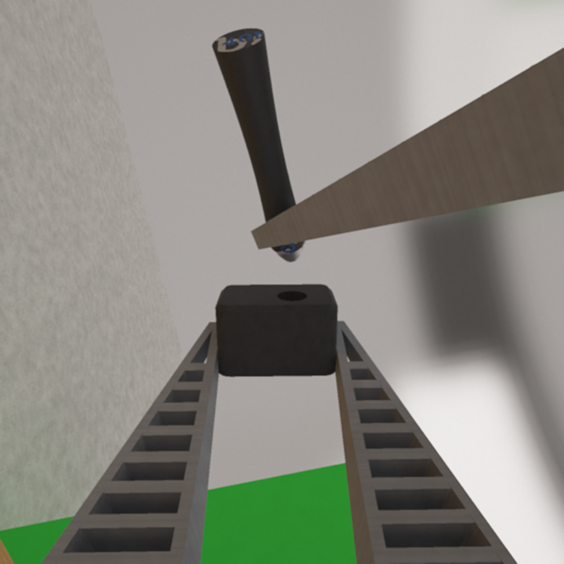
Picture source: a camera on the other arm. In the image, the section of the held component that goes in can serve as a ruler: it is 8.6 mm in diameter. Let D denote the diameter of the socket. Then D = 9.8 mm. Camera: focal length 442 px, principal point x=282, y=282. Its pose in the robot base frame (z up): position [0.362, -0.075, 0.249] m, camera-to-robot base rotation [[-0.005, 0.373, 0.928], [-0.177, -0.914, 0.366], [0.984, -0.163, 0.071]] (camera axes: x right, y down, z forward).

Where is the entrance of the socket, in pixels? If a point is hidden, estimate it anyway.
x=292, y=295
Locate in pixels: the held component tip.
x=291, y=256
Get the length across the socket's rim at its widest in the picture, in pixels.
30
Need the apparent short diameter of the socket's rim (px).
10
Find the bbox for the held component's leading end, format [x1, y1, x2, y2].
[283, 250, 299, 262]
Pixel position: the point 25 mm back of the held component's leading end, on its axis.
x=275, y=191
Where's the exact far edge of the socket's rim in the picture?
x=292, y=291
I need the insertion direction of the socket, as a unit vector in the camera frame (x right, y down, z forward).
[0.00, 0.95, 0.30]
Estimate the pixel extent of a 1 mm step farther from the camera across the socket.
1.0
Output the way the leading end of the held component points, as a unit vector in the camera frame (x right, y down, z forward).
[0.19, 0.65, 0.74]
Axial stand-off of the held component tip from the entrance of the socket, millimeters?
13.7 mm
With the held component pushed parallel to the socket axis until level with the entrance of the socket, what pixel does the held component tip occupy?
x=291, y=298
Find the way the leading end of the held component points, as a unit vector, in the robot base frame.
[0.93, -0.36, 0.13]
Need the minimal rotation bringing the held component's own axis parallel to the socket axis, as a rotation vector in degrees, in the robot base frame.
[9, 12, -29]
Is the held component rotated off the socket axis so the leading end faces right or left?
right
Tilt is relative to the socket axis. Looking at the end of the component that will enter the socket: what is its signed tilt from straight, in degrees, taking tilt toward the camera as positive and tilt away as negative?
-31.3°
